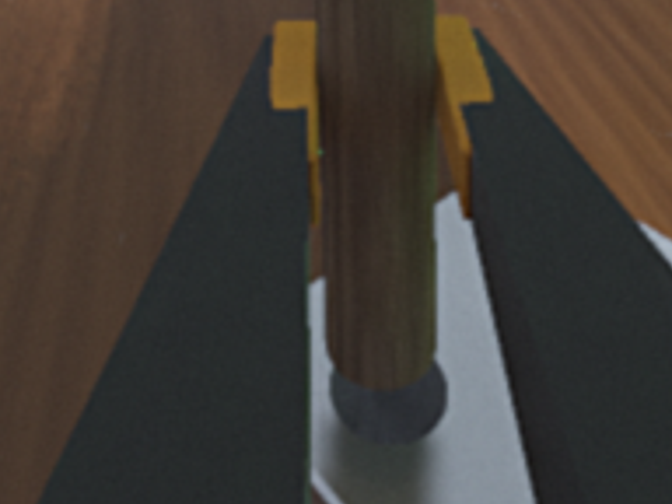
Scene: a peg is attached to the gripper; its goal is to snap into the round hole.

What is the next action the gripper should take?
Move the peg 1.0 mm right. Then slide it straight in.
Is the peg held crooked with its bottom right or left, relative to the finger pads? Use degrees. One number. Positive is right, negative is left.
0
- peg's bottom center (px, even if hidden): [380, 344]
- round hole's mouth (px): [388, 386]
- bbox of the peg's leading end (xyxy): [330, 303, 430, 390]
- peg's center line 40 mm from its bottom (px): [375, 48]
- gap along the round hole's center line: 6.4 mm
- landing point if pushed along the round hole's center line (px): [380, 389]
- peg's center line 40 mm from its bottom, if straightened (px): [383, 48]
